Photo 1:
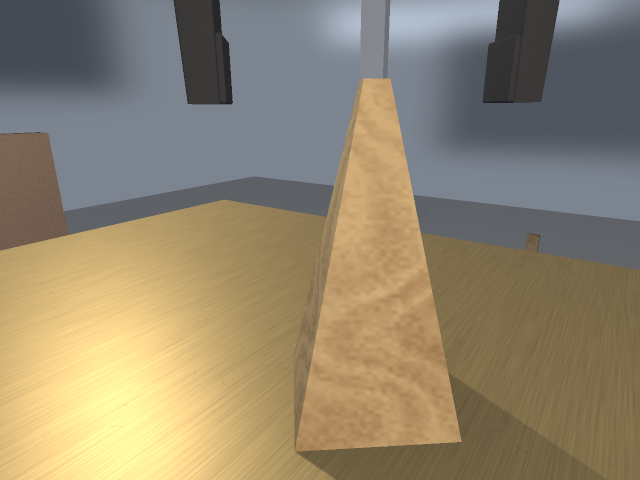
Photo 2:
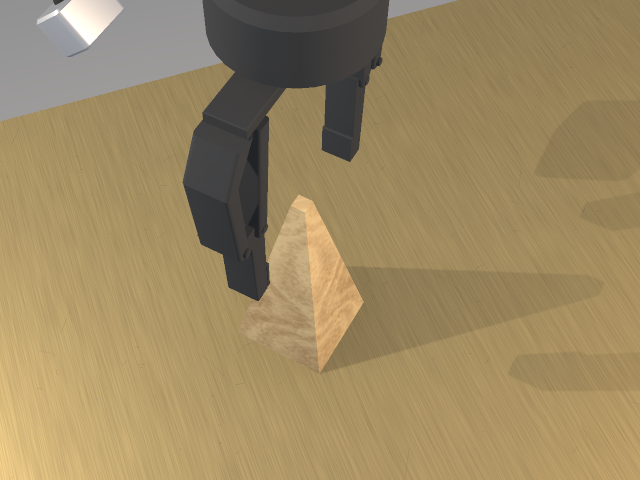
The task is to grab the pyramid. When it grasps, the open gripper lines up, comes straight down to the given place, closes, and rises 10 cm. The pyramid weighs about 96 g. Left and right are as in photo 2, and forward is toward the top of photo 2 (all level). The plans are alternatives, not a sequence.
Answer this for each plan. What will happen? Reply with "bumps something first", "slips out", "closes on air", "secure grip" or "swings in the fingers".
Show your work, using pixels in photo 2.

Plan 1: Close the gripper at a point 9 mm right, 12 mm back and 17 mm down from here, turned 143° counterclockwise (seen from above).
Open fingertips: (236, 281) and (386, 223)
Their height above the table: 96 mm
Way in: clear.
The fingers overlap it by 22 mm from their tips.
They meet a corner or a slope.
That's too steep for friction to hold.
Answer: slips out

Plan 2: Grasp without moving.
Open fingertips: (254, 276) and (335, 156)
Their height above the table: 113 mm
Way in: clear.
The fingers overlap it by 7 mm from their tips.
Width at the pads: 11 mm
Once gripped, the pads press on it about 10° from head-on.
Weight: about 96 g
Center of mass: (301, 288), 0 mm horizontally from the middle of where it's gripped
The pads can hold that.
Answer: secure grip
